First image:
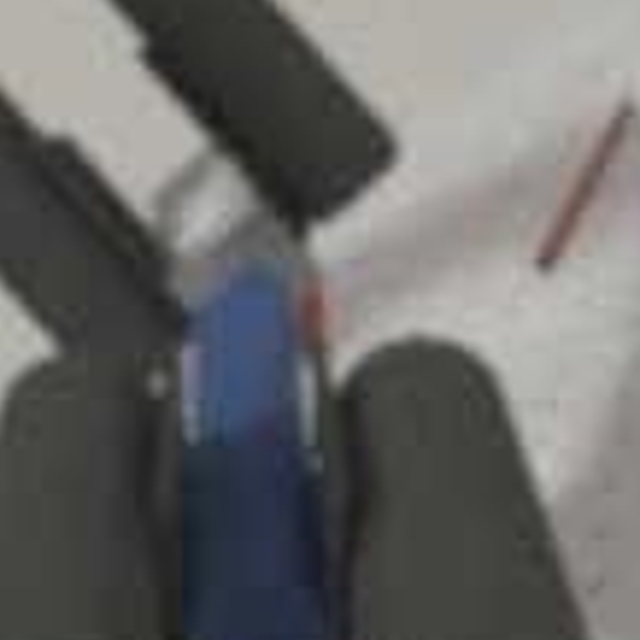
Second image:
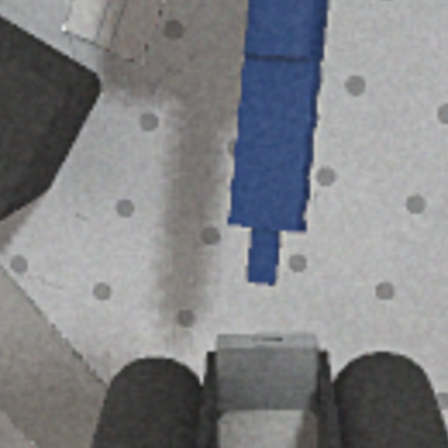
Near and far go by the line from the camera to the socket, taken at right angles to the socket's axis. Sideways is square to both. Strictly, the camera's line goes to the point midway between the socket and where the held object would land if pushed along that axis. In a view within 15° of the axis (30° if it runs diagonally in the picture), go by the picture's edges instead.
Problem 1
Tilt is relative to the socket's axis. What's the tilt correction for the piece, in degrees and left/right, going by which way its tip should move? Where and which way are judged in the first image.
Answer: 6° left
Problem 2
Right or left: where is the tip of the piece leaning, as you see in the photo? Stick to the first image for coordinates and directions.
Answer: right
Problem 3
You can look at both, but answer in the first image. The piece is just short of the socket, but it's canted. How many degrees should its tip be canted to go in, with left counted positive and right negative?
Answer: +6°
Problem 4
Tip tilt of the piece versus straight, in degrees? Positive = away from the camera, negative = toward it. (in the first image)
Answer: -3°
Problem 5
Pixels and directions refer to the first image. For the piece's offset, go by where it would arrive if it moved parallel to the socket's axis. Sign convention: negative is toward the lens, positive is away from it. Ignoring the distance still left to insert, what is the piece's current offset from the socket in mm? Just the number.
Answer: -2
